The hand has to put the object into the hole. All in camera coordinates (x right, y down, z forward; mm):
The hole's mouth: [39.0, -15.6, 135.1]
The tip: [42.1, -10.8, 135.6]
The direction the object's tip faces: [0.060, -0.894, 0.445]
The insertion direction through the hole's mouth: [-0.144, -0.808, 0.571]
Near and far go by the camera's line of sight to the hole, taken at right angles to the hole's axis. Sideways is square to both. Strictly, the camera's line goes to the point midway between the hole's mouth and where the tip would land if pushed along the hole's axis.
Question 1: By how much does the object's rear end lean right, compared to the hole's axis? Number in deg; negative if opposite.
-14.5

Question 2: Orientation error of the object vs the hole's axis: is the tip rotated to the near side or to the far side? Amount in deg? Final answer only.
2.6 degrees to the near side

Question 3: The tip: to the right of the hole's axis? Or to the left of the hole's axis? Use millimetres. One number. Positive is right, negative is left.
+1

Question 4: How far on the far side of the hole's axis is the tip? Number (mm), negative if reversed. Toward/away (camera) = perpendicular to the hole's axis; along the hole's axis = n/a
+4
